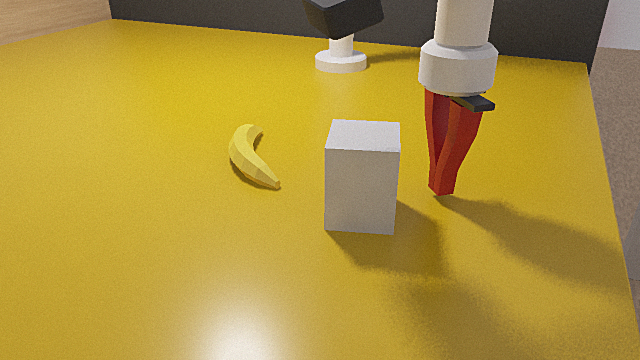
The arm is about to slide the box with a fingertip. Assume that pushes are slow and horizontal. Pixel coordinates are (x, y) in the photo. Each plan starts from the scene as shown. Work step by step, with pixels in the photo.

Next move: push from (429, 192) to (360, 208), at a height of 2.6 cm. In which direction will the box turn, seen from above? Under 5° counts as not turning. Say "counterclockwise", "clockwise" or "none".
Center of mass: (362, 175)
Looking along the push, its line passes 3.0 cm left of the center of mass.
Pushing on the left turns it clockwise.
Answer: clockwise

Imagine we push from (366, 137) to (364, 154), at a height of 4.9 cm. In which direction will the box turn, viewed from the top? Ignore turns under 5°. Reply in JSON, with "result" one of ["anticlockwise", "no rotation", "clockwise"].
Center of mass: (362, 175)
The line of the push goes through the center of mass.
That leaves almost no lever to turn it.
Answer: {"result": "no rotation"}
